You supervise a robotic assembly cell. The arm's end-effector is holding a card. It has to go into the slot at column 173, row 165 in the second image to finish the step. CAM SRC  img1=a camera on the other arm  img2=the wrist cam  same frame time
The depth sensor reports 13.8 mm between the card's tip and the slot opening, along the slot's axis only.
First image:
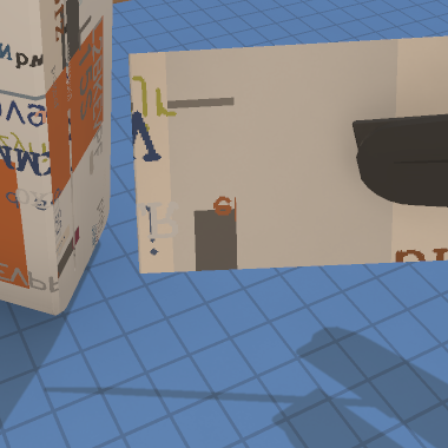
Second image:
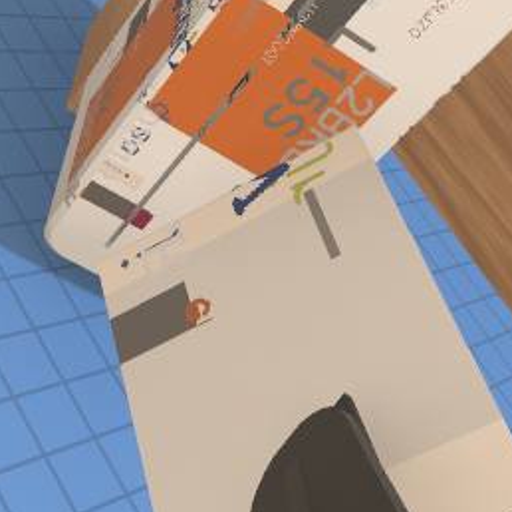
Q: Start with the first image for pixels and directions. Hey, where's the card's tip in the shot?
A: (134,167)
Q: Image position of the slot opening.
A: (72,198)
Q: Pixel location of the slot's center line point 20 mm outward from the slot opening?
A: (149,217)
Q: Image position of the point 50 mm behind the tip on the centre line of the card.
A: (342,156)
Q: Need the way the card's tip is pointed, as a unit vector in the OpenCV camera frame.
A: [-1.00, 0.05, 0.04]
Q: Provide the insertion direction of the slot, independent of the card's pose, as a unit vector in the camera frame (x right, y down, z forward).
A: [-0.95, -0.22, 0.22]
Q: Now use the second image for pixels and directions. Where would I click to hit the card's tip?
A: (222,196)
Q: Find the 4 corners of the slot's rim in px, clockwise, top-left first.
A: (248,70), (254,74), (110,245), (105,243)
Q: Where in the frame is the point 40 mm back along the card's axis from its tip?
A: (284,373)
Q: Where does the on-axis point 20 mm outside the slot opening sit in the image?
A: (163,232)
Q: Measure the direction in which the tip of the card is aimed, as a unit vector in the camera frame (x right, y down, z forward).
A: [-0.21, -0.75, 0.62]
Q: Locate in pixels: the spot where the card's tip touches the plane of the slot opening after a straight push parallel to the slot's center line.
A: (226,151)
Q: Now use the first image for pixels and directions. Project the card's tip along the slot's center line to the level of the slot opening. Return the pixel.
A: (80,155)
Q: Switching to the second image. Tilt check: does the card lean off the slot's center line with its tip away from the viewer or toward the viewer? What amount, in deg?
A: toward, 5°
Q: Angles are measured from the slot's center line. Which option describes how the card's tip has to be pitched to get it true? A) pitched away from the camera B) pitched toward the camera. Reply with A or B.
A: A
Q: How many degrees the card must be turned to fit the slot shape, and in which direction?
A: 29° counterclockwise
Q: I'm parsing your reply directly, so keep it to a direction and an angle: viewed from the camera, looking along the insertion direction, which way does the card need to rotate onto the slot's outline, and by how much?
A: counterclockwise 29°
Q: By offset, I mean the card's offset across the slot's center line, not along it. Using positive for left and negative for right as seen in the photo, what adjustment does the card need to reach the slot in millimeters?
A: +9.9 mm
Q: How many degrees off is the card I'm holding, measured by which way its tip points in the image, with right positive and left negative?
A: -18°
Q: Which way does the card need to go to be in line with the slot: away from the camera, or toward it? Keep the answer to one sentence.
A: It needs to go away from the camera.
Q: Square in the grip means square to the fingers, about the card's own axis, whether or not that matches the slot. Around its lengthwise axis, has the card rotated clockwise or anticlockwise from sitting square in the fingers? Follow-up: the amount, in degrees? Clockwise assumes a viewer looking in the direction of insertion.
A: clockwise, 29°
